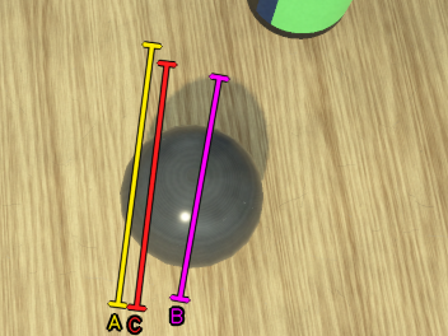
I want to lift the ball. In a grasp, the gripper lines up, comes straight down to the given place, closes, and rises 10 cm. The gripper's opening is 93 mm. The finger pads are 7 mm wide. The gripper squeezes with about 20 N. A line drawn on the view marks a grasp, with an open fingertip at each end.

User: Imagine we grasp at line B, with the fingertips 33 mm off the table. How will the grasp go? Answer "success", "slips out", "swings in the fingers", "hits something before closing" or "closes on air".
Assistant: success
